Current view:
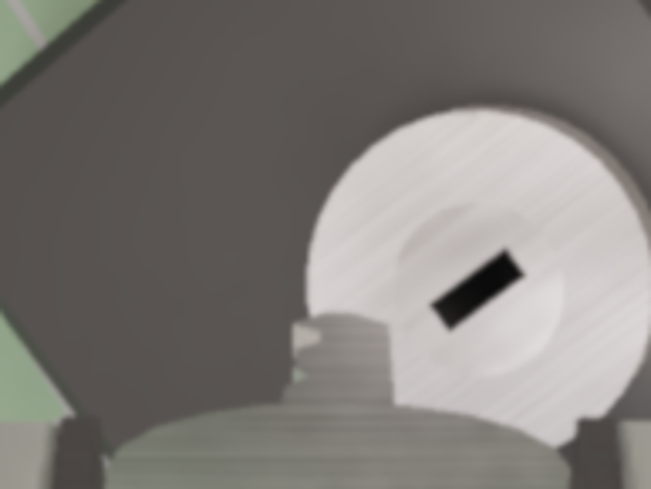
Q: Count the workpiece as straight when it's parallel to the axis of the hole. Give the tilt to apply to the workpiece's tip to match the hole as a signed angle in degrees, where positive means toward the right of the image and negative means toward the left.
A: +15°

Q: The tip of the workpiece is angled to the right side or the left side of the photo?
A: It is angled to the left side.

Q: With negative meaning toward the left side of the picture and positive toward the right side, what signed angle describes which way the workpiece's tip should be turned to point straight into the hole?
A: +15°

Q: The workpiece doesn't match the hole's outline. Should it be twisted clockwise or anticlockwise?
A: anticlockwise

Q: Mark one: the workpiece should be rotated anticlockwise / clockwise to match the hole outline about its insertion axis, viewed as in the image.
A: anticlockwise

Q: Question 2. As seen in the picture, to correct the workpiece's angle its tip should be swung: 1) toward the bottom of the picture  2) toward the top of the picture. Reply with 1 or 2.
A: 1

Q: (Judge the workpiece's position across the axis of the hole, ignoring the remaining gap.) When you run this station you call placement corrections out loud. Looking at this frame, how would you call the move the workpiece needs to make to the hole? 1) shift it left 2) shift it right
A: 2

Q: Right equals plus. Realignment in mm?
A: 6 mm

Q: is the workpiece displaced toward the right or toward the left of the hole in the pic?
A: toward the left
